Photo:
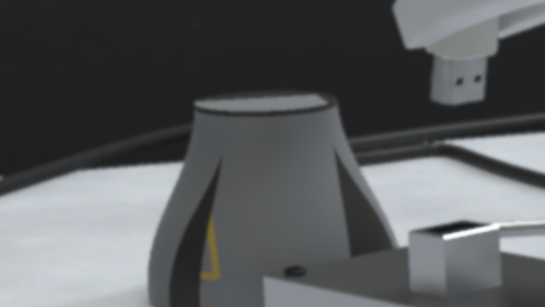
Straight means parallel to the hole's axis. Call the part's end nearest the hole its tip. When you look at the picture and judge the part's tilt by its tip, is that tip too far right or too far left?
The tip is too far left.

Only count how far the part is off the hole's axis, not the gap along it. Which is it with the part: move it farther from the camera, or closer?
Move it closer to the camera, 4.1 mm.

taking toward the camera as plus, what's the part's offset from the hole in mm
-4.1 mm

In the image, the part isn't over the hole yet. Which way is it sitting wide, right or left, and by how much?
Right, 2.0 mm

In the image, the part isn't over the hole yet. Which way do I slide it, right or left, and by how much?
Left, 2.0 mm

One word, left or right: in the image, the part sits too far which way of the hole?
right

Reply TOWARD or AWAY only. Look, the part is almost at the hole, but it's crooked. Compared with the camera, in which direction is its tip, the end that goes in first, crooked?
AWAY
